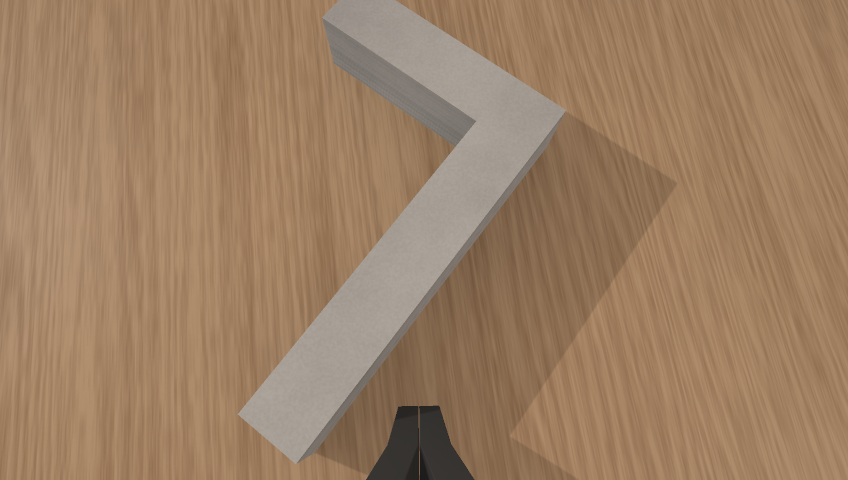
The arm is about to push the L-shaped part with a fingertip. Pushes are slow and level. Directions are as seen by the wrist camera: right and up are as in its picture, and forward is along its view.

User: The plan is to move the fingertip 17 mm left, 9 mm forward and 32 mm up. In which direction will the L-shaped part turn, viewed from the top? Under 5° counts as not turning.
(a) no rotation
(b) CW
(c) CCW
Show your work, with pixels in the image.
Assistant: The push goes from [419, 424] to [360, 304].
In the image, it goes mostly up.
The center of mass is at [416, 192]. Projected to the push's height, it's at [416, 197].
The push's line passes left of the center of mass.
Pushing up, left of the center of mass, turns it clockwise.
Answer: b

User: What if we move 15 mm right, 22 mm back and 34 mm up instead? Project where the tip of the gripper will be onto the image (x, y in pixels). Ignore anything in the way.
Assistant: [481, 313]

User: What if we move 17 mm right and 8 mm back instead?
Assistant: [484, 434]
